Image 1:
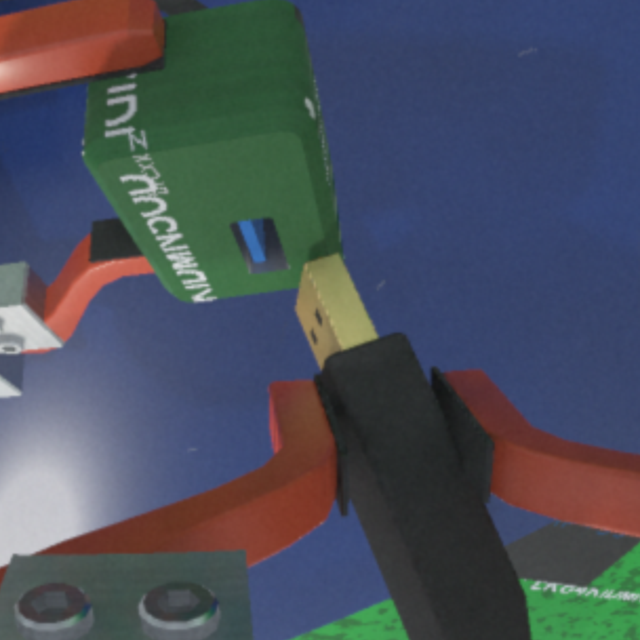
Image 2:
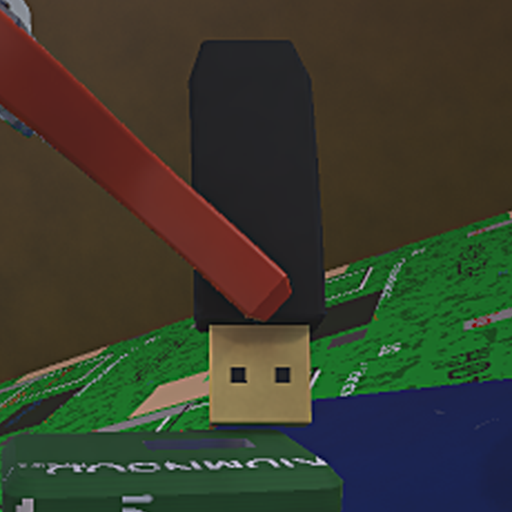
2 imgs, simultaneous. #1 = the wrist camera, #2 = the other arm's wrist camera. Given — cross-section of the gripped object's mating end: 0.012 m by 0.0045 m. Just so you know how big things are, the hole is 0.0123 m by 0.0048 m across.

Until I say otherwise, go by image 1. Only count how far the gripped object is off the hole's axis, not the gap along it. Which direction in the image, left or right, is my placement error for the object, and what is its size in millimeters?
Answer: Right, 6.0 mm
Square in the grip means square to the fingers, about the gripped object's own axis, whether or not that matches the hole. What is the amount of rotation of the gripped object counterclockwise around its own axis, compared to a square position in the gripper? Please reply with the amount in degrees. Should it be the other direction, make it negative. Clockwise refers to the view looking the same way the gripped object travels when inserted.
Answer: -1
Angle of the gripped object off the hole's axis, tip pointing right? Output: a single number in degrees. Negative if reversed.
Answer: -17
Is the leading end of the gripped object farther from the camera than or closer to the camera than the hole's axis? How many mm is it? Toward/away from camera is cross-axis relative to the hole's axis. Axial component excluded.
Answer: farther, 8.0 mm
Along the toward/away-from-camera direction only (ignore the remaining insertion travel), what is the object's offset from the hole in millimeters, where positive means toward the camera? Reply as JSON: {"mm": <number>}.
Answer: {"mm": -8.0}
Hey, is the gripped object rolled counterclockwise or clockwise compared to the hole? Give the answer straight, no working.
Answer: clockwise
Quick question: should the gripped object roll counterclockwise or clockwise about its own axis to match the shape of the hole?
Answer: counterclockwise
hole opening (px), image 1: (260, 247)
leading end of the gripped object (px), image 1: (315, 281)
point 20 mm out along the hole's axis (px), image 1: (272, 418)
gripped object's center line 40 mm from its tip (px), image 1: (453, 594)
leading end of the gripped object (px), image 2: (259, 425)
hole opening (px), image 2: (199, 444)
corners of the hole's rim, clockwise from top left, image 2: (141, 440), (245, 437), (257, 447), (148, 450)
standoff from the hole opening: 0.9 mm
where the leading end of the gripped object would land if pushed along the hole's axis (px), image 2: (259, 432)
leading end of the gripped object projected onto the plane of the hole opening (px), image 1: (315, 275)
